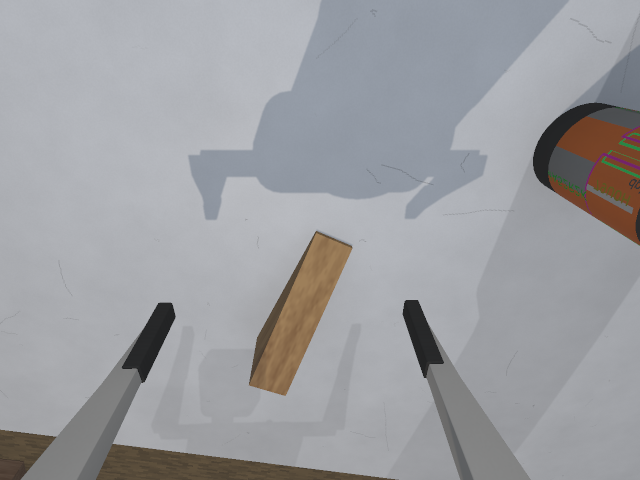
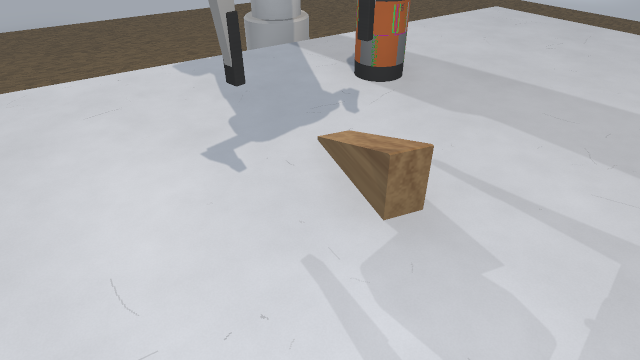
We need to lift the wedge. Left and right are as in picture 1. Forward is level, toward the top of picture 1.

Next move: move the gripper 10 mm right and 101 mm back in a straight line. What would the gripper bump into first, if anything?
Nothing
